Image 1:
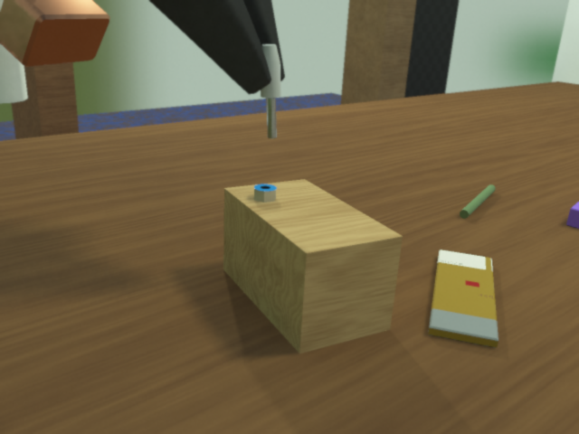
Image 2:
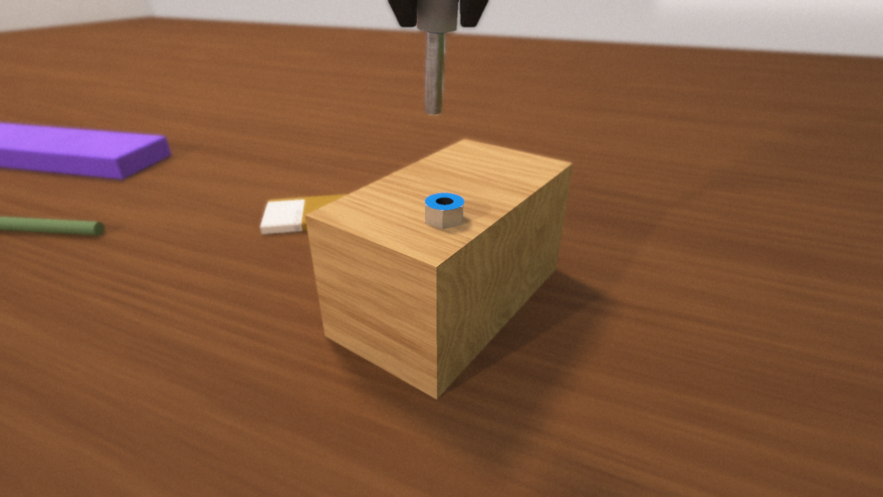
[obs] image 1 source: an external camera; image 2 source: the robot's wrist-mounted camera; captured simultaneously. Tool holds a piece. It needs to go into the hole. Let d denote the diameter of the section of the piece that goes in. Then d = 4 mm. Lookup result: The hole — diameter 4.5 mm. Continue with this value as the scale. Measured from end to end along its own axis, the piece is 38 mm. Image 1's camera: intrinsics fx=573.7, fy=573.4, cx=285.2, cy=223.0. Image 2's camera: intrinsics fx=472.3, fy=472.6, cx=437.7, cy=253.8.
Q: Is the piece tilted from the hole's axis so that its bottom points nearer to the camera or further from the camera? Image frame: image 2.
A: further

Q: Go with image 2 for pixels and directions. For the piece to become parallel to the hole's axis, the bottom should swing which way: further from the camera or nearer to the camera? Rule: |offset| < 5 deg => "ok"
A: ok

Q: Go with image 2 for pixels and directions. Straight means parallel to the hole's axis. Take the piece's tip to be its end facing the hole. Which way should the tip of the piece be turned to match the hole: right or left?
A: Right

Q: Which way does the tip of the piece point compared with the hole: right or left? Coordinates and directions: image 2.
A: Left

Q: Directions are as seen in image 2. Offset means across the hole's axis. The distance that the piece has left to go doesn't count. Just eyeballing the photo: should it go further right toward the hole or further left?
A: It should go further right.

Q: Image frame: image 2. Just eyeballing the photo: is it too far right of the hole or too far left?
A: It's too far left.

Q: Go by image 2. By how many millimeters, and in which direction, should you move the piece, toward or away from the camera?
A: 1.0 mm toward the camera

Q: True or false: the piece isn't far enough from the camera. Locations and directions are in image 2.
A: False
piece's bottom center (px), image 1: (272, 138)
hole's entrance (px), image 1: (265, 187)
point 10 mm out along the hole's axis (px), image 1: (266, 165)
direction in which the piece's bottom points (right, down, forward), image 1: [0.02, 0.92, 0.38]
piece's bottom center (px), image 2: (433, 114)
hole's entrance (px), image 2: (444, 201)
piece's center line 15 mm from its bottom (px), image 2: (435, 44)
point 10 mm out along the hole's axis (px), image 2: (444, 163)
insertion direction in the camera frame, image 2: [0.00, 0.85, 0.53]
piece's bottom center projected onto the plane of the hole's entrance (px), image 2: (433, 199)
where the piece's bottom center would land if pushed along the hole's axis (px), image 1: (270, 186)
